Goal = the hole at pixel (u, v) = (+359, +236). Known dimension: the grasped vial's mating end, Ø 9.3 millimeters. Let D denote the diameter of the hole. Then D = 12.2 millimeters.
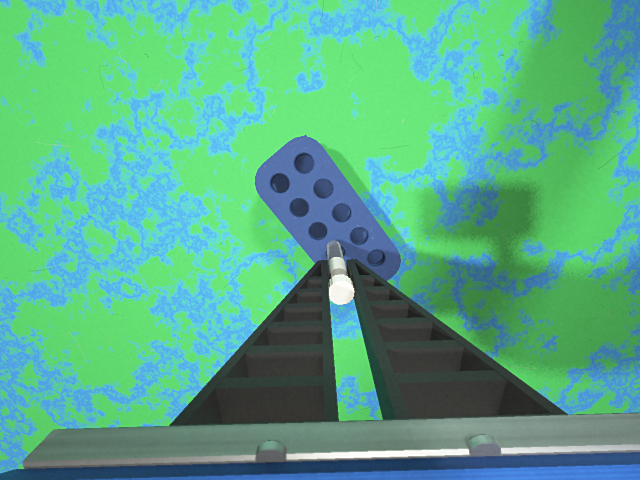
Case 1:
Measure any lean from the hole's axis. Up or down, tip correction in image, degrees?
Down 4°

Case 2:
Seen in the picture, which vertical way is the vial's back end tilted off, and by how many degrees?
Down, 4°

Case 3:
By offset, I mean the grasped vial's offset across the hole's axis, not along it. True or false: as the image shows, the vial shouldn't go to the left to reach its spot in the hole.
True

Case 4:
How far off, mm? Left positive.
17.6 mm

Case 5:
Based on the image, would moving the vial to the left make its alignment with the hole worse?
Yes

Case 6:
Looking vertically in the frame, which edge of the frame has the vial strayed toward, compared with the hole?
The bottom edge

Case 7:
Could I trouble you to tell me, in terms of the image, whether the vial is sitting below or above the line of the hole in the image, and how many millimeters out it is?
Below, 5.1 mm

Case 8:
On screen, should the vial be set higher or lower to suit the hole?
higher
